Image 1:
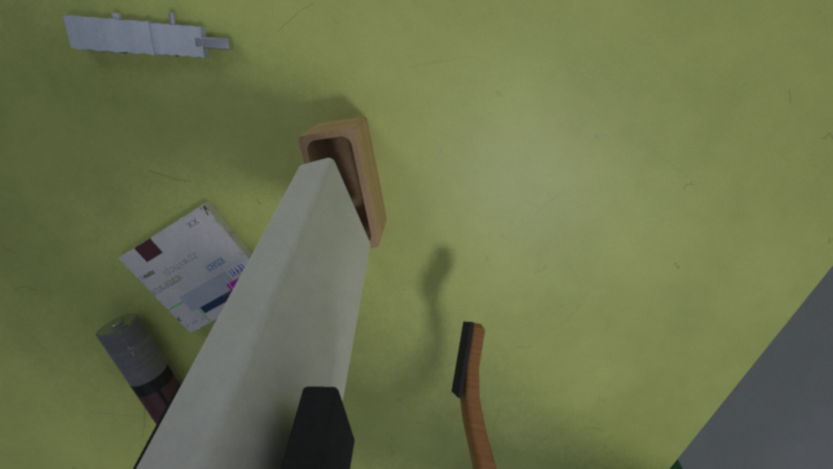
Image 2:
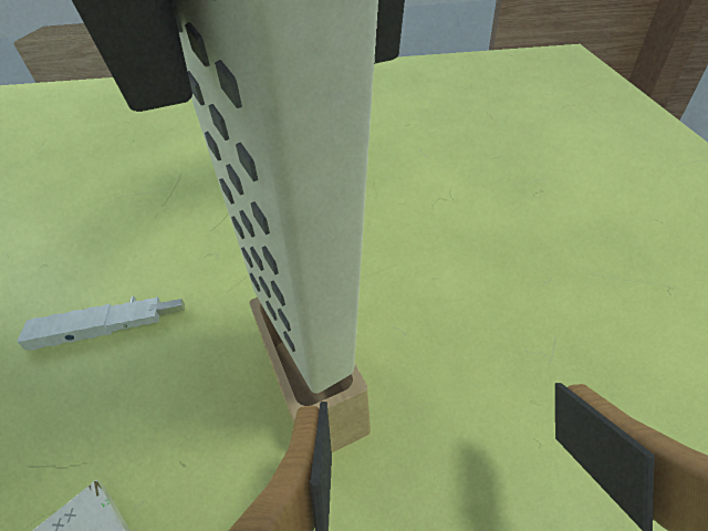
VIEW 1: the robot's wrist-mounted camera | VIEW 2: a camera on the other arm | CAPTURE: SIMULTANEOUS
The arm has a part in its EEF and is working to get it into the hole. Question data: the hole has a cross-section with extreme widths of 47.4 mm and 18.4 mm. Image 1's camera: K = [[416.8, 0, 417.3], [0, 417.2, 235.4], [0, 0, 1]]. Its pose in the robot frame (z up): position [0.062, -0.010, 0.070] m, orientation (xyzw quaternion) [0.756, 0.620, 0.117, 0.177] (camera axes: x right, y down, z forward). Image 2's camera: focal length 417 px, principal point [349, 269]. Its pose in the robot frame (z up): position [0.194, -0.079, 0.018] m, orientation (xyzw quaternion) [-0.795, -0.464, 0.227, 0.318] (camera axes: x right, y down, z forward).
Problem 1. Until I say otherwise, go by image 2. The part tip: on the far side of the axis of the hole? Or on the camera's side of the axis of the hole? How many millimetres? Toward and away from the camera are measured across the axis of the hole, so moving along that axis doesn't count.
Camera's side, 2.4 mm
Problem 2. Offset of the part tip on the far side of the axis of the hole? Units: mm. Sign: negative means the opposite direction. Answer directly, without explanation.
-2.4
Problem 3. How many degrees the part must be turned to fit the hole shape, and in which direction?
7° clockwise
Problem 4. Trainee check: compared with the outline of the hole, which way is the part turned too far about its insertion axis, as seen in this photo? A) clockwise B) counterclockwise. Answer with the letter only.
B
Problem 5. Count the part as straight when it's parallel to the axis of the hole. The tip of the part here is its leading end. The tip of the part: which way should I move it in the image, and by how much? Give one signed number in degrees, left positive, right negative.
-2°
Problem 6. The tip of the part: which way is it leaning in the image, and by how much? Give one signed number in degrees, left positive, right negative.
2°
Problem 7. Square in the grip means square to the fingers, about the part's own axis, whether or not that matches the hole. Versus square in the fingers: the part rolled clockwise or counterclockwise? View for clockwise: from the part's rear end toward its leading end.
Counterclockwise
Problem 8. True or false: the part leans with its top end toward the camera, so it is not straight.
True
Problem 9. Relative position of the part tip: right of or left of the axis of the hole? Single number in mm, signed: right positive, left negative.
0.5
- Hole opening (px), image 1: [340, 194]
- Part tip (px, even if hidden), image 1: [337, 208]
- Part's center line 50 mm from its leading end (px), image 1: [308, 296]
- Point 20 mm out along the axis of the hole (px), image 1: [329, 211]
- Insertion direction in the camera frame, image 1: [0.04, -0.41, 0.91]
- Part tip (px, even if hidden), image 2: [300, 326]
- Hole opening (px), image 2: [302, 339]
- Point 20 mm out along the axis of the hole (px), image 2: [292, 299]
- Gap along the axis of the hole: 9.8 mm
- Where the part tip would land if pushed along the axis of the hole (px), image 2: [305, 344]
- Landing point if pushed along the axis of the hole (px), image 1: [342, 200]
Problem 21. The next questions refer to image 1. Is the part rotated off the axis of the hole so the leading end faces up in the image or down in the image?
Up
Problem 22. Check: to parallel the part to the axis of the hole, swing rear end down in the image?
No
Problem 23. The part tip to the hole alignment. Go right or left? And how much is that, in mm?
Left, 0.5 mm
